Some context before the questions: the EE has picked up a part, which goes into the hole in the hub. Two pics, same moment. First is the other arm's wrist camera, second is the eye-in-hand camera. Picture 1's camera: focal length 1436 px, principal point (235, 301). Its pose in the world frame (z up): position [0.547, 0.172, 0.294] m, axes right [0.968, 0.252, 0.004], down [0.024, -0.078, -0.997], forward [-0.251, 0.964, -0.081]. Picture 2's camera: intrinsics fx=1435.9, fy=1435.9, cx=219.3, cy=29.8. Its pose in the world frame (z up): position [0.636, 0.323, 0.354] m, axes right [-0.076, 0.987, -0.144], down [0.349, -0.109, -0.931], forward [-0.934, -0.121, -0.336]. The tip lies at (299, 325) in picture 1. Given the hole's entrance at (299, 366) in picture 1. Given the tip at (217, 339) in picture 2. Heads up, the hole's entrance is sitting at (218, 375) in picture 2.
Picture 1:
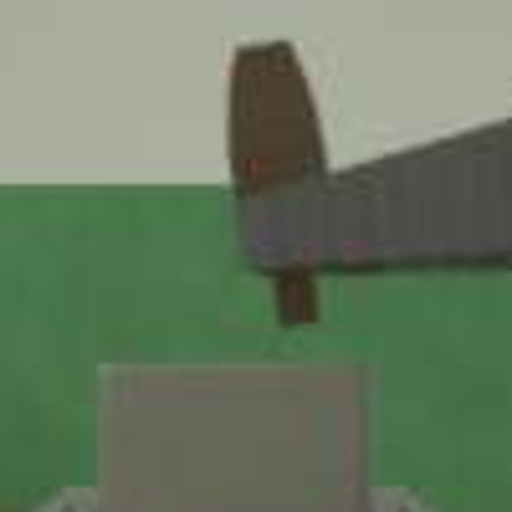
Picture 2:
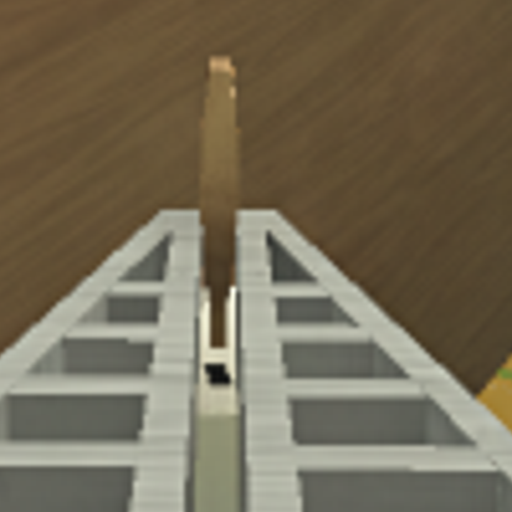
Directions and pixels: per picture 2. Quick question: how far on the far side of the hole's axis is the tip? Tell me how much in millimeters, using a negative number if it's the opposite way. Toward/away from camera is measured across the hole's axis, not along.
-0.1

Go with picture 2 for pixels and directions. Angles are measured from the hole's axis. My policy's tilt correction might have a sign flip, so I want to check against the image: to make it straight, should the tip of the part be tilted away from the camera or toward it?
The tip should be tilted away from the camera.

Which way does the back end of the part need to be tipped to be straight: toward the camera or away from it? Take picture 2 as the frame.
The back end needs to be tipped toward the camera.

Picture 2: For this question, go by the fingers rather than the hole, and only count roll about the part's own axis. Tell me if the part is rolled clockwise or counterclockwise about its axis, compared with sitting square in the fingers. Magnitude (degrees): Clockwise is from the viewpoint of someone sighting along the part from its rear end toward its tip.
Unclear from this view: somewhere between 22° clockwise and 11° counterclockwise. A closer look or another angle would help.

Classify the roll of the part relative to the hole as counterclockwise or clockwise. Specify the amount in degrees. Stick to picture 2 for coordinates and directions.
Can't tell exactly from this view: probably between 25° clockwise and 7° counterclockwise. A closer look or another angle would help.
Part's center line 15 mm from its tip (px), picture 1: (279, 167)
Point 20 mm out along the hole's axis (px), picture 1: (298, 155)
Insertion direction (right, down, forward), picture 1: [0.00, 1.00, -0.09]
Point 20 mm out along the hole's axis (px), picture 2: (223, 184)
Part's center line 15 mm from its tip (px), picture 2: (219, 188)
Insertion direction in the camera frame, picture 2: [-0.03, 0.95, 0.31]
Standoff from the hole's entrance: 3.9 mm
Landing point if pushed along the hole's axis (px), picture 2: (216, 375)
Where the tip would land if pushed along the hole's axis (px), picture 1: (299, 366)

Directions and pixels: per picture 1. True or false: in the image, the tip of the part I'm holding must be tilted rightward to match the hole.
False

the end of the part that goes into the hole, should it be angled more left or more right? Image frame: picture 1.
left
